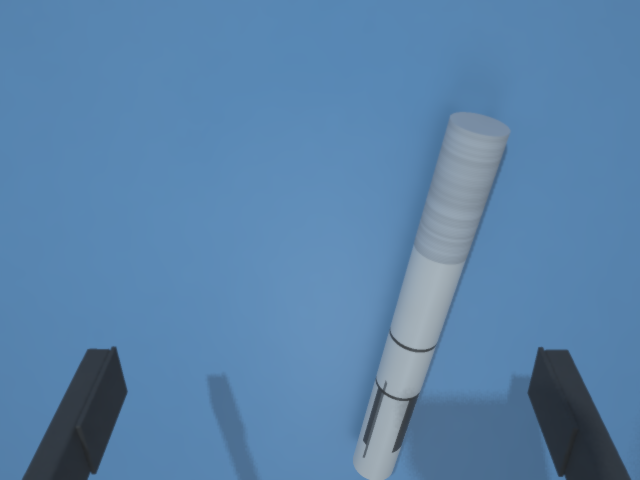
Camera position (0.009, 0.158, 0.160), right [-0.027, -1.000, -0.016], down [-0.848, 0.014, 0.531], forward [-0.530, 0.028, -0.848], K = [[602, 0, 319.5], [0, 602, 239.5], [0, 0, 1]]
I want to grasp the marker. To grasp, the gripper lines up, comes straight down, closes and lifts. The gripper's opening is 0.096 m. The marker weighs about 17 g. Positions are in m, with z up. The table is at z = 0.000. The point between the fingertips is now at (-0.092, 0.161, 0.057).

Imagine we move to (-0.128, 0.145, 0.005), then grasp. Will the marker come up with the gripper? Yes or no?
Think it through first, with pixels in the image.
Open fingertips: (235, 339) and (519, 339)
Their height above the table: 0.005 m
Way in: clear.
The fingers overlap it by 0.011 m from their tips.
Width at the pads: 0.018 m
Once gripped, the pads press on it head-on.
Weight: about 17 g
Center of mass: (416, 324), 0.009 m horizontally from the middle of where it's gripped
The pads can hold that.
Answer: Yes

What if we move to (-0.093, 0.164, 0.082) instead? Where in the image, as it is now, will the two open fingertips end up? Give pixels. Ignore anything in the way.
(70, 462) and (551, 465)

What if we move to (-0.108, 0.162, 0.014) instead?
(168, 310) and (479, 310)

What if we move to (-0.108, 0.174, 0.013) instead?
(132, 307) and (441, 307)

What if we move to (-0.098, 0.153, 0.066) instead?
(149, 415) and (574, 416)
